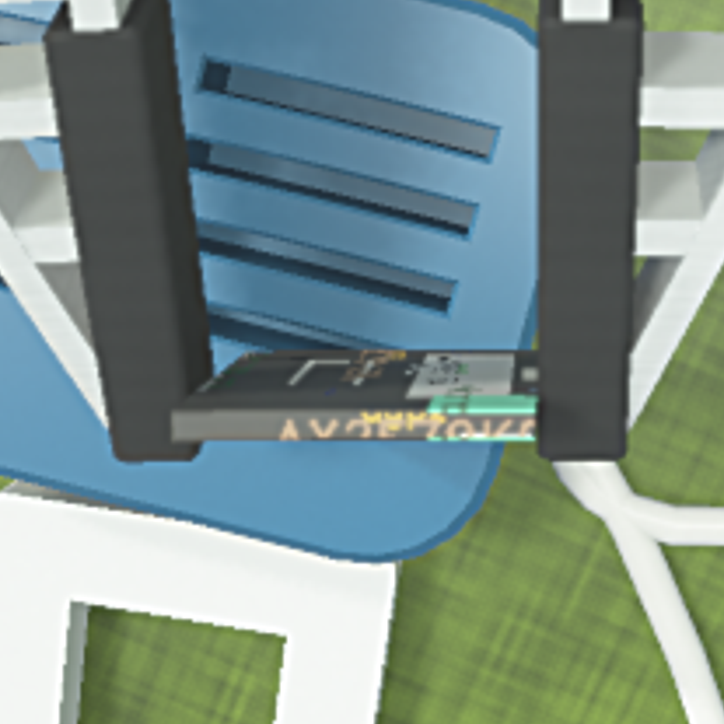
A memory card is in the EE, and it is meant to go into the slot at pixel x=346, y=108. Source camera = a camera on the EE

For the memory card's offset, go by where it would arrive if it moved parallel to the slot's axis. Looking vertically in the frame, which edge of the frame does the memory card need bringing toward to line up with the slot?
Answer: The top edge
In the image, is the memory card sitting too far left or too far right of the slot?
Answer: Right
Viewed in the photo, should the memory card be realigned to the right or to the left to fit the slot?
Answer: Left
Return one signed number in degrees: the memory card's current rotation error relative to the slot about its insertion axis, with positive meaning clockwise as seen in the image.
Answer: -14.7
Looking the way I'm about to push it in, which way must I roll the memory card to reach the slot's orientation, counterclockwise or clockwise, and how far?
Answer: Clockwise, 14.7°.
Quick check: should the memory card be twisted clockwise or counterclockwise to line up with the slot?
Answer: clockwise
